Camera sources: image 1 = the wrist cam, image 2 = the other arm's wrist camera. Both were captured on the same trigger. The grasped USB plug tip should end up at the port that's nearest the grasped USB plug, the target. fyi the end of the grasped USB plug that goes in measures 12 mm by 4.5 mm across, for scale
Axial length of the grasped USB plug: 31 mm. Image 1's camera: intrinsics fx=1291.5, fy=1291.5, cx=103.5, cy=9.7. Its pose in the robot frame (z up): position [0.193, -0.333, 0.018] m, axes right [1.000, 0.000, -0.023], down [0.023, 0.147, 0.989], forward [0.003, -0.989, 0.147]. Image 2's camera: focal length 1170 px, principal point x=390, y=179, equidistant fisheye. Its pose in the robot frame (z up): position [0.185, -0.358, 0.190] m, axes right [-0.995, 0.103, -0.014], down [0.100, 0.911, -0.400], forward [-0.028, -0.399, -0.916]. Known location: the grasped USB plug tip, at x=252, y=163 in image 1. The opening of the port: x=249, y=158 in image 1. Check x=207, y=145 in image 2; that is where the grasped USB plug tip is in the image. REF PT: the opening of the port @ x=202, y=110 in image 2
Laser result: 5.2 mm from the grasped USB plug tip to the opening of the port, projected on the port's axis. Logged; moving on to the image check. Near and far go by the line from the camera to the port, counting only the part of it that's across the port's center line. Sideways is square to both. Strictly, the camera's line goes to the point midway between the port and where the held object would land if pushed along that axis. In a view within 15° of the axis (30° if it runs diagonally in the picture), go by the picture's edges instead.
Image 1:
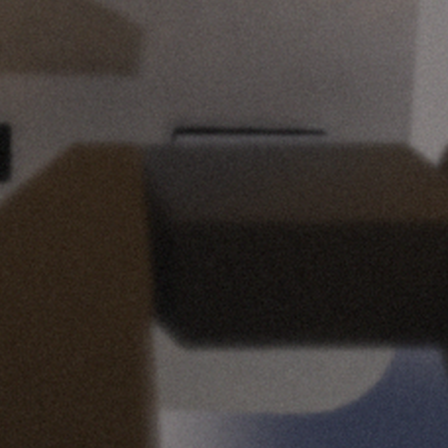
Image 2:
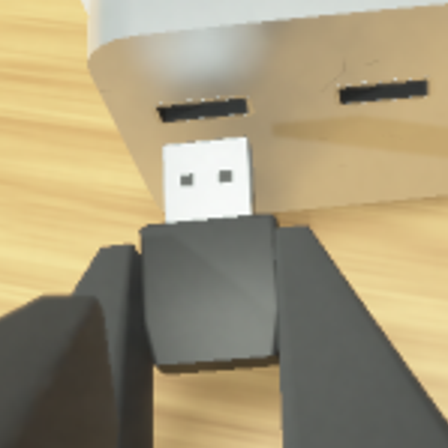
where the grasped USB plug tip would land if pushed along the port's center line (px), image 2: x=206, y=112
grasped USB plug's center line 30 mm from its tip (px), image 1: x=322, y=278
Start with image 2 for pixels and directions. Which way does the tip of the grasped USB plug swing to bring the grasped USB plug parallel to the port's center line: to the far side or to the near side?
far side
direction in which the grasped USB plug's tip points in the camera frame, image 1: [-0.01, -0.09, 1.00]
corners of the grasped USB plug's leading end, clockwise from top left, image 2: x=162, y=144, x=247, y=135, x=252, y=147, x=168, y=156
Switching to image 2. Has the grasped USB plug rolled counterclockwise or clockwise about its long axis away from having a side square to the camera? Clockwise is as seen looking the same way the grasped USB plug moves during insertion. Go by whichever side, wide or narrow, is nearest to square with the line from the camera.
counterclockwise
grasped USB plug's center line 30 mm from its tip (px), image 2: x=218, y=356
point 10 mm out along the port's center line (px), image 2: x=205, y=174
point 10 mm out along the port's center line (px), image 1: x=264, y=193
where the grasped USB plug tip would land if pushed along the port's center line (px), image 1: x=245, y=146
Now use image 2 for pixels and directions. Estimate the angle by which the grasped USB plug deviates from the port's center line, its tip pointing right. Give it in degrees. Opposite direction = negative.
0
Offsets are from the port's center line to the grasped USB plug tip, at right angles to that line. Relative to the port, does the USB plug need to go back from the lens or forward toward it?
Forward toward the lens, 1 mm.
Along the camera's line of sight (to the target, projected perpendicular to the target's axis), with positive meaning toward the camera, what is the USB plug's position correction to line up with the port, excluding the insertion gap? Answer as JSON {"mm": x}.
{"mm": 1}
